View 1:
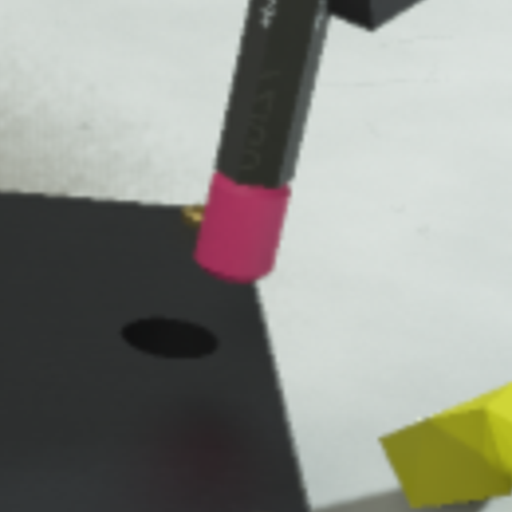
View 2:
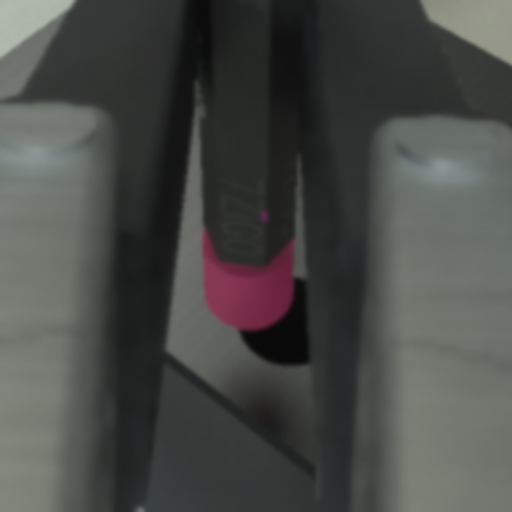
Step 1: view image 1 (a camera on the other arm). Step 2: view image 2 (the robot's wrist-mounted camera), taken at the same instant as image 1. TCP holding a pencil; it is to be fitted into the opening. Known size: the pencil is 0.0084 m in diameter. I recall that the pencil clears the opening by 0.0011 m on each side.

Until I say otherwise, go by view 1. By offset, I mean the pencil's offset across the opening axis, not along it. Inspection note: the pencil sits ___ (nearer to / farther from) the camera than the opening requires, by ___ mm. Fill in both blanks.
Nearer to, 0.6 mm

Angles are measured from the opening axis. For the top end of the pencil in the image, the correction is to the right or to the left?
left

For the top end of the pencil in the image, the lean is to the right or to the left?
right

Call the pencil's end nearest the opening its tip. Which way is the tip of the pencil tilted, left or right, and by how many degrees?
Left, 3 degrees

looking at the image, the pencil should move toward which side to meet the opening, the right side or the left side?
the left side

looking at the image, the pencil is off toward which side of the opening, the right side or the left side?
the right side

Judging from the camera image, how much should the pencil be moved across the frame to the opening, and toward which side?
5.3 mm toward the left
